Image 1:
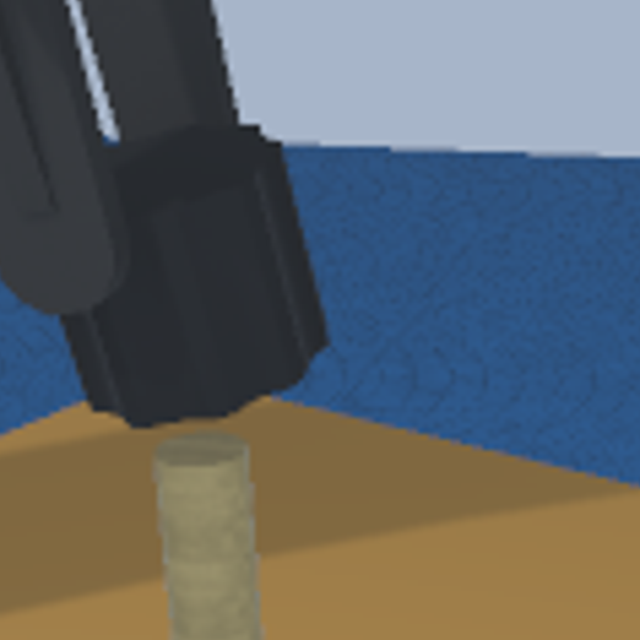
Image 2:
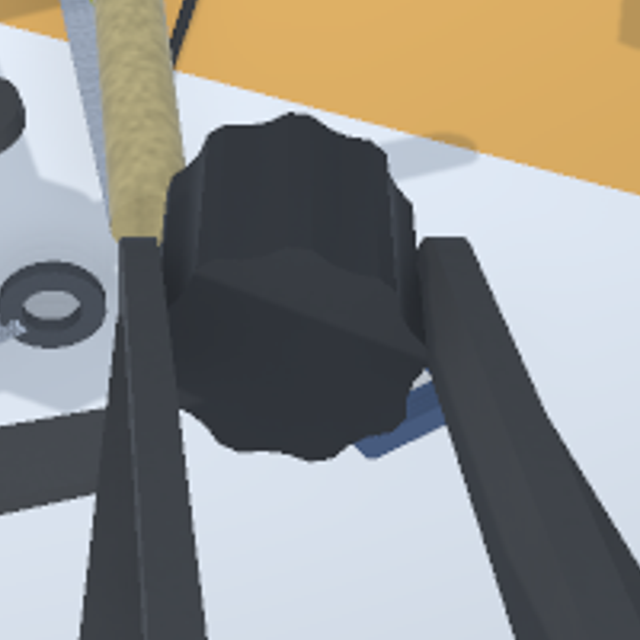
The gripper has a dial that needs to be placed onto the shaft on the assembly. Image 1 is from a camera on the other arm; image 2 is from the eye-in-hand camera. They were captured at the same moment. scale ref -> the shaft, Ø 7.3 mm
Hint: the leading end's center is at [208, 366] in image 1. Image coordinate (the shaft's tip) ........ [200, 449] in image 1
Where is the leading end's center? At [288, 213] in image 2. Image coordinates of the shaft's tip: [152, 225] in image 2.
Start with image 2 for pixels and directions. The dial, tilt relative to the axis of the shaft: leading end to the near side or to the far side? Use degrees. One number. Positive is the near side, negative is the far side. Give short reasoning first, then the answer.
Leading end at [288, 213]
10 mm back along its center line: [287, 291]
If it were straight, that would be at [306, 304]
The difference has a component of 12.9 px to the near side
At about 8.68 px/mm, that's 12.9 / 8.68 = 1.5 mm
Its back end leans asin(1.5 / 10) = 9° that way, so its leading end points to the far side
So: -9

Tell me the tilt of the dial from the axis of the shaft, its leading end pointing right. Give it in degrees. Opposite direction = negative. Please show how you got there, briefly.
Leading end at [288, 213]
10 mm back along its center line: [287, 291]
If it were straight, that would be at [306, 304]
The difference has a component of 17.5 px left
At about 12.62 px/mm, that's 17.5 / 12.62 = 1.4 mm
Its back end leans asin(1.4 / 10) = 8° that way, so its leading end points right
So: 8

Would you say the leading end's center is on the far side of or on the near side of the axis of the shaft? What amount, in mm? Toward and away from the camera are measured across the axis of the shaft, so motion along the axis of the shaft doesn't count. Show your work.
Image 2: leading end at [288, 213], shaft at [152, 225]
Image 1: leading end at [208, 366], shaft at [200, 449]
Let g be the gap along the axis, d the offset away from image 2's camera, and s the offset to the right in image 2
s ≈ 11.7 mm
In image 2 it looks 0.0 mm out along the axis: 0.72 g + 0.7 d - 0.04 s = 0.0
In image 1 it looks 6.8 mm out along the axis: 0.93 g - 0.1 d + 0.36 s = 6.8
Solving: g = 2.6 mm, d = -2.0 mm
So: 2.0 mm to the near side
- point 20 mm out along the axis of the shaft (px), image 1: [179, 197]
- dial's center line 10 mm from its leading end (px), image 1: [177, 258]
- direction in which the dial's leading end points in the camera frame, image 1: [0.19, 0.87, 0.46]
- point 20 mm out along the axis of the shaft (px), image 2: [172, 416]
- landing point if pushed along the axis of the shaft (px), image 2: [283, 191]
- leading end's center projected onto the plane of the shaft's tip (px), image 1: [211, 395]
